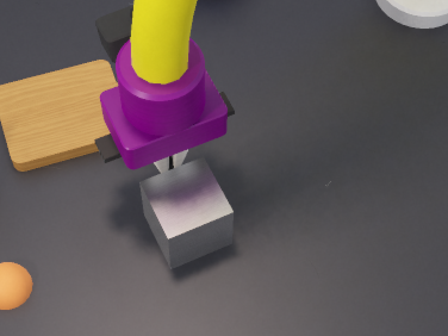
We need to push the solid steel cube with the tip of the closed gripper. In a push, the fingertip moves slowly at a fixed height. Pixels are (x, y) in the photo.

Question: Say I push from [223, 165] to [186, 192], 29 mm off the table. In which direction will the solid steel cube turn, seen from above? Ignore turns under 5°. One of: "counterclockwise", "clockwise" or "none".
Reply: counterclockwise
